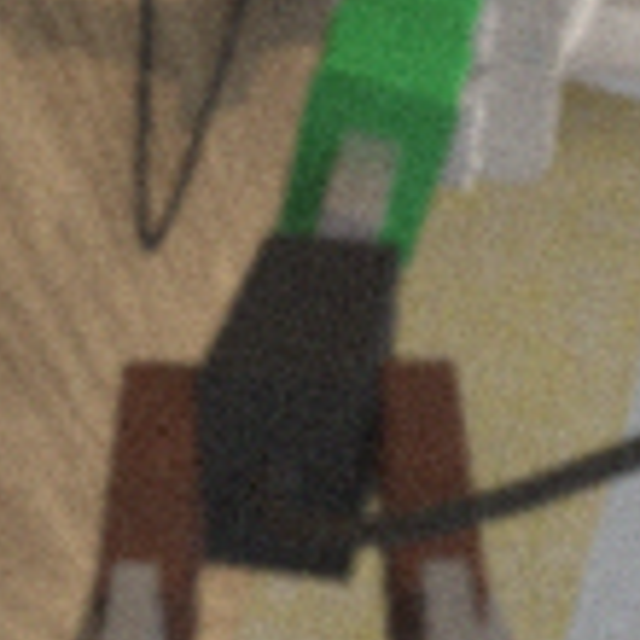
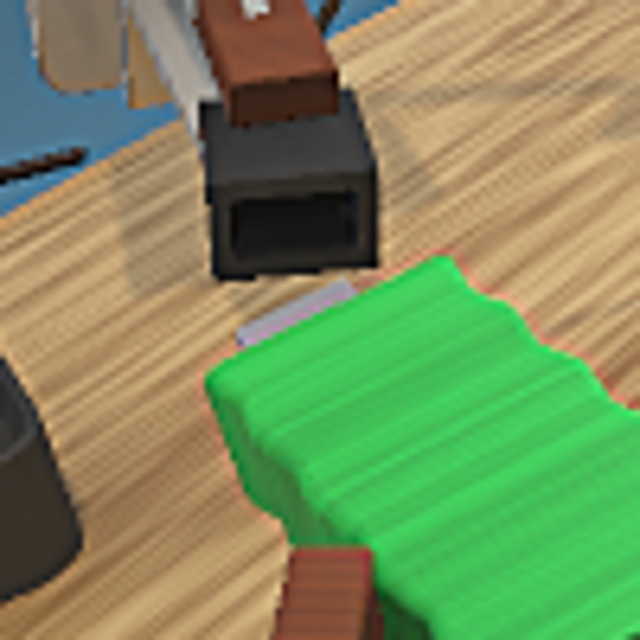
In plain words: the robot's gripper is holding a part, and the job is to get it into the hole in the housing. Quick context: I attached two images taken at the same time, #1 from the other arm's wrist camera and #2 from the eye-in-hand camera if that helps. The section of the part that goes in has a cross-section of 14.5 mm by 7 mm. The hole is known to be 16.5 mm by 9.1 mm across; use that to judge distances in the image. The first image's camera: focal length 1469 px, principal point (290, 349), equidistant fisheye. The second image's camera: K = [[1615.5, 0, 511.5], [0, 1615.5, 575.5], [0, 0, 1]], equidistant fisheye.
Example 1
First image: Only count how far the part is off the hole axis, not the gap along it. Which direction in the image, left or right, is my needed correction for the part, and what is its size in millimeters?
Right, 1.8 mm

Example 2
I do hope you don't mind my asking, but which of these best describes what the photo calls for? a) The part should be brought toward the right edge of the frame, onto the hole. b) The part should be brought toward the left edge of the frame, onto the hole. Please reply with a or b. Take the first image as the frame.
a

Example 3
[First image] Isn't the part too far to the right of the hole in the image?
No

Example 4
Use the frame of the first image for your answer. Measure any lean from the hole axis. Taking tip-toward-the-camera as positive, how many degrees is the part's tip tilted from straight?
-18.8 degrees

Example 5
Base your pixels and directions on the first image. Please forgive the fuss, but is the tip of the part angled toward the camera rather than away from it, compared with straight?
No

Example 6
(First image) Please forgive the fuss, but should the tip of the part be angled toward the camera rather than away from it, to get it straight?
Yes

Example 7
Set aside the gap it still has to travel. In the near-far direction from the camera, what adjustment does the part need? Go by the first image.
Move it nearer the camera.

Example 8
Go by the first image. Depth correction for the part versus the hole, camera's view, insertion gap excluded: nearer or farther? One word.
nearer

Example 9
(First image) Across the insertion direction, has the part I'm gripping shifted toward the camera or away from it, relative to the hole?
It has shifted away from the camera.
